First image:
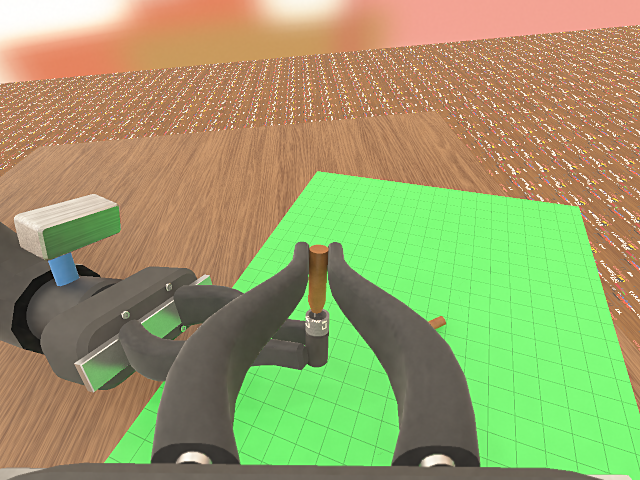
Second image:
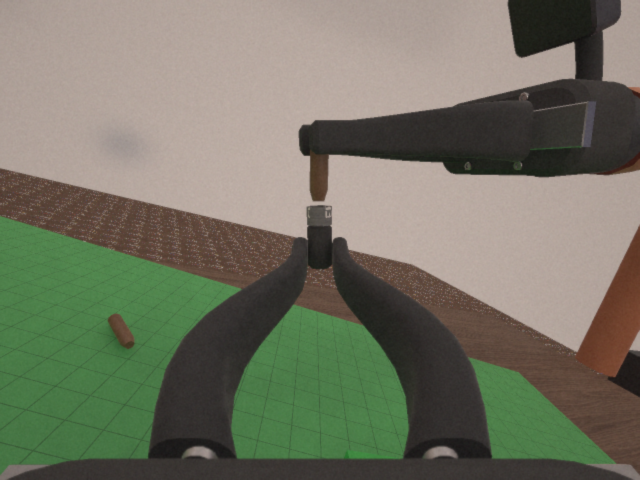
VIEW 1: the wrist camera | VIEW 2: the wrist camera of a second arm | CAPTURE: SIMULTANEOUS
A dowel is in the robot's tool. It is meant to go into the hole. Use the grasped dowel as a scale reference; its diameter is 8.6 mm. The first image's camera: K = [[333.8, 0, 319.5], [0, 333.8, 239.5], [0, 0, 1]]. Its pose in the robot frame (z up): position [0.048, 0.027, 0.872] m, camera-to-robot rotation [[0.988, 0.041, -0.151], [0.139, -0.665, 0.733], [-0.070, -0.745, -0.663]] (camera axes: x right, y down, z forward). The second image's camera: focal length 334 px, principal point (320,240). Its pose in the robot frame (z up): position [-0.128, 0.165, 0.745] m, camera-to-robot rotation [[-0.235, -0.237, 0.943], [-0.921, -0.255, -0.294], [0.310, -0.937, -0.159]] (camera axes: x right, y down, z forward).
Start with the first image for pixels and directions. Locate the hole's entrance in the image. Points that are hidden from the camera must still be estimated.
(317,314)

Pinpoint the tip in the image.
(316,309)

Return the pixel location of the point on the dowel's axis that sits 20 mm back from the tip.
(317,275)

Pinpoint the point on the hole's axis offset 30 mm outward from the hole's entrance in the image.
(318,260)

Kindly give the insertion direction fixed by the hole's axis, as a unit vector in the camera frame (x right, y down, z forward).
[-0.02, 0.92, 0.40]

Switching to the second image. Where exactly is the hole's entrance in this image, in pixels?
(319,206)

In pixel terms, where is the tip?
(318,201)

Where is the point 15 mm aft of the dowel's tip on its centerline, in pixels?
(319,168)

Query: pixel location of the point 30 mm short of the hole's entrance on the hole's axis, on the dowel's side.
(318,140)

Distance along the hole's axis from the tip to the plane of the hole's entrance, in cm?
0.2 cm

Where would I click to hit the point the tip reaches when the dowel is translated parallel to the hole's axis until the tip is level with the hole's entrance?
(318,206)

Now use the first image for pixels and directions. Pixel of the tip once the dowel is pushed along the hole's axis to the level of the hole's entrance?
(316,314)

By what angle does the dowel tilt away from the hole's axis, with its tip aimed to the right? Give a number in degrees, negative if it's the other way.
-1

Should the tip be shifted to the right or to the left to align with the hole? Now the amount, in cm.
Right, 0.1 cm

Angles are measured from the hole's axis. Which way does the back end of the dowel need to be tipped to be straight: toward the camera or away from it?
The back end needs to be tipped away from the camera.
